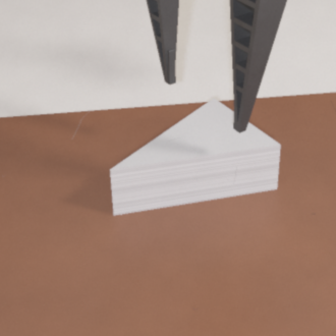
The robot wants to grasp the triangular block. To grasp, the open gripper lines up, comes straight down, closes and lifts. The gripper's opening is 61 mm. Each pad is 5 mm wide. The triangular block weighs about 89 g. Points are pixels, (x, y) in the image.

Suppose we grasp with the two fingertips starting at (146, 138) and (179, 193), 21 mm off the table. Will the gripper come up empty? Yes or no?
No
